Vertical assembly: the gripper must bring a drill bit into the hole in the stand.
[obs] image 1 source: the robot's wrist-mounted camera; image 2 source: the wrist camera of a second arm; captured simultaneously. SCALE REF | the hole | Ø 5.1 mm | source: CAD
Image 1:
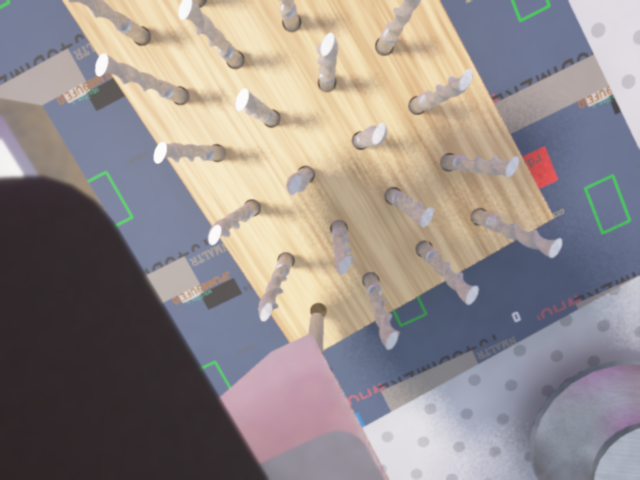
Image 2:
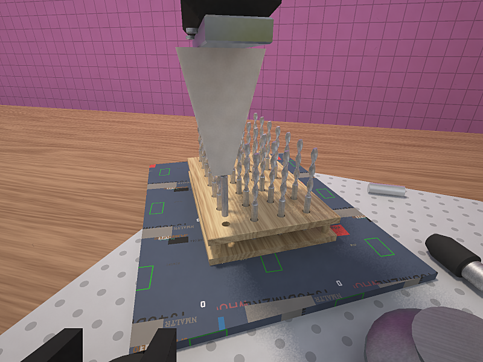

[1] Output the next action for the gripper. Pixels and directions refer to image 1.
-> It's lined up and straight, so guide it straight in.
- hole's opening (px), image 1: [318, 310]
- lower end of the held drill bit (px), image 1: [316, 319]
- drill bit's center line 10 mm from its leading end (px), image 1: [316, 333]
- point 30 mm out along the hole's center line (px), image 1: [316, 356]
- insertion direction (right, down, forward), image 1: [0.00, -0.18, 0.98]
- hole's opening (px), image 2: [226, 224]
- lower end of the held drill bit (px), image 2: [225, 215]
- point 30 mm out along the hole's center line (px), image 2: [224, 178]
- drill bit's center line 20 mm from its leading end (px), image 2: [224, 185]
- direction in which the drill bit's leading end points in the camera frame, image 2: [-0.01, 0.90, 0.44]
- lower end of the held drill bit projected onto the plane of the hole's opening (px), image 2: [225, 224]
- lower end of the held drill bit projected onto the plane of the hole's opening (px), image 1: [317, 311]
